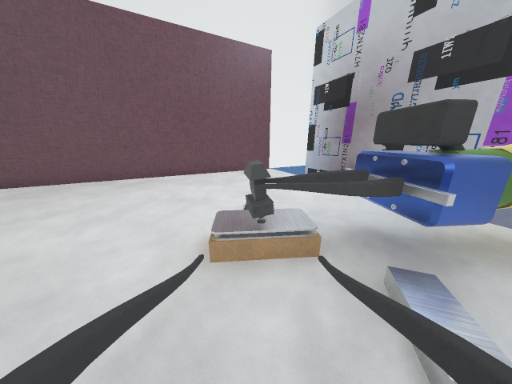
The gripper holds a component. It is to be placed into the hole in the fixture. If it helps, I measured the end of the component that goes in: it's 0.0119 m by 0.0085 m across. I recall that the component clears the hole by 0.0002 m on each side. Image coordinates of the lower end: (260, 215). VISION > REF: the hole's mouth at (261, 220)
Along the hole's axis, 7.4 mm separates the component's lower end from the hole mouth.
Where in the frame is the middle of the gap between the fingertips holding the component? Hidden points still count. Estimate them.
(253, 183)

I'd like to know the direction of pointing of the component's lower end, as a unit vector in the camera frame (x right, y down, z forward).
[0.09, 0.92, 0.38]

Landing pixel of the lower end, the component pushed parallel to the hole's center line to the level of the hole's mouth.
(260, 221)

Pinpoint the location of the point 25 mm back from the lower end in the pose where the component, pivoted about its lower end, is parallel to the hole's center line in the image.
(260, 191)

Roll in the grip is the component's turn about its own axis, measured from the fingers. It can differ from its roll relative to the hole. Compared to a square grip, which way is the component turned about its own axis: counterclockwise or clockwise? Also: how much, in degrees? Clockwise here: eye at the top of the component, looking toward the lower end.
Can't tell exactly from this view: probably between 2° clockwise and 37° counterclockwise. I'd look again from closer, or from another side.

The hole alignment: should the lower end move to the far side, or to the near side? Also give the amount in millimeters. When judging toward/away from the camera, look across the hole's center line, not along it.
Hard to tell from this view: probably between 2.0 mm to the near side and 8.0 mm to the far side. I'd look again from closer, or from another side.

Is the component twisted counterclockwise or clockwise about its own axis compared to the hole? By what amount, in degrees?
Can't tell exactly from this view: probably between 5° clockwise and 35° counterclockwise. I'd look again from closer, or from another side.

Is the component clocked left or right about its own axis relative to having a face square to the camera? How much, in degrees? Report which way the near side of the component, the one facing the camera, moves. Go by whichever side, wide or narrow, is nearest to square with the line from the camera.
Can't tell exactly from this view: somewhere between 9° right and 49° right. I'd look again from closer, or from another side.

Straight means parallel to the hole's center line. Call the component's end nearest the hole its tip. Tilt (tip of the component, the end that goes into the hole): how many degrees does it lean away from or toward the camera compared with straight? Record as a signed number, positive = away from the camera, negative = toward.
7°

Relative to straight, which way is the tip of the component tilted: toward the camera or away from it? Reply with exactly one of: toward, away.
away

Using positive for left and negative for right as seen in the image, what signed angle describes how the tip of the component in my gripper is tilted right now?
-5°
